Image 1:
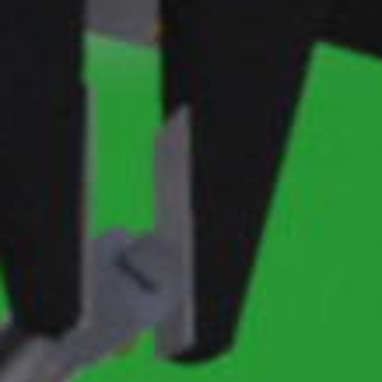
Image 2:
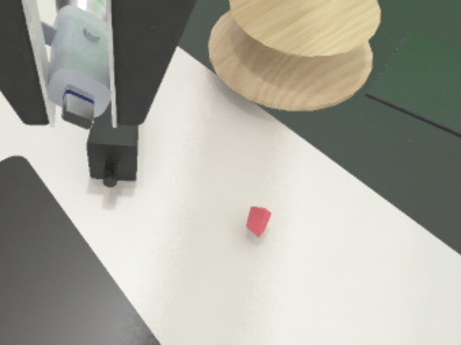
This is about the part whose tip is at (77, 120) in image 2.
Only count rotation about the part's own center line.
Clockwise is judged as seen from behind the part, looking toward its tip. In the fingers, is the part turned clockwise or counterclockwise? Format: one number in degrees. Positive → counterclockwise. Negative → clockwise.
+29
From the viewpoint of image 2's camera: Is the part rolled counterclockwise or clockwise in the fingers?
Clockwise
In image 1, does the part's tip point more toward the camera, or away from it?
Toward
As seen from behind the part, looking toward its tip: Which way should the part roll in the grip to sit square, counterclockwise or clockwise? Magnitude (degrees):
Clockwise, 29°
